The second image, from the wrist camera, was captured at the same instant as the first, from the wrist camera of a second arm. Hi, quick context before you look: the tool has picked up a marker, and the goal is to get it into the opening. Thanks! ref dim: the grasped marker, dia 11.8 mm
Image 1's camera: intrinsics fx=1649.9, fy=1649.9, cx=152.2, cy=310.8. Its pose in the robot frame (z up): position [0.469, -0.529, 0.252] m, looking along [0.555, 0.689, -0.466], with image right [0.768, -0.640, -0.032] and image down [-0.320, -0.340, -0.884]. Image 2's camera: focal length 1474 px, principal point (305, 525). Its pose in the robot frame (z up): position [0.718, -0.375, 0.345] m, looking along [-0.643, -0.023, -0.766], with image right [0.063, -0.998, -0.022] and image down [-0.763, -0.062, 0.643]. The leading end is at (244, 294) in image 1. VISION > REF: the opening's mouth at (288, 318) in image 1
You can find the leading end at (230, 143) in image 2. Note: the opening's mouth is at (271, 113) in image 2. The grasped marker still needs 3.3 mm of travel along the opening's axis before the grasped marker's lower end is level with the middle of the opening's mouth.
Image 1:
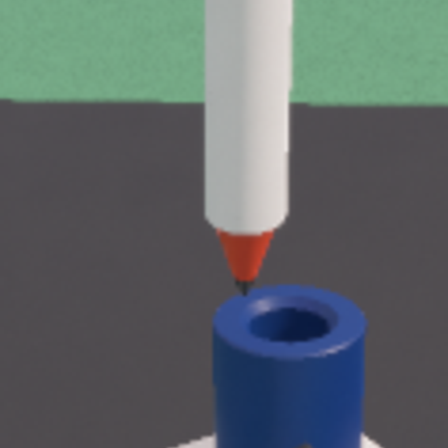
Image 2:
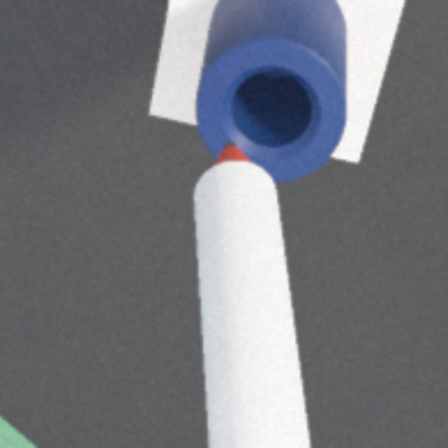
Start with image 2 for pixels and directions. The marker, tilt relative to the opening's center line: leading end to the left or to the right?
left

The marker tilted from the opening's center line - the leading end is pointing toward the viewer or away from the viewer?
toward

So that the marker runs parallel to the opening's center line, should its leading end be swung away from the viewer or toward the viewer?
away

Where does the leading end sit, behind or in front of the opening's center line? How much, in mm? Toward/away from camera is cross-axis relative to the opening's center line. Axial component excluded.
4.1 mm behind

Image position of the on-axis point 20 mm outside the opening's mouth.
(265, 175)

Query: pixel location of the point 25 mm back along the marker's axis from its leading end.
(239, 238)

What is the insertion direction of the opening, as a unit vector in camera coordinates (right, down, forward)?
[0.02, -0.64, 0.77]

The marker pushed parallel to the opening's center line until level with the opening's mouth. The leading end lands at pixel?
(231, 134)

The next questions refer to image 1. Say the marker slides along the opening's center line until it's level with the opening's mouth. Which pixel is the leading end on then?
(244, 313)
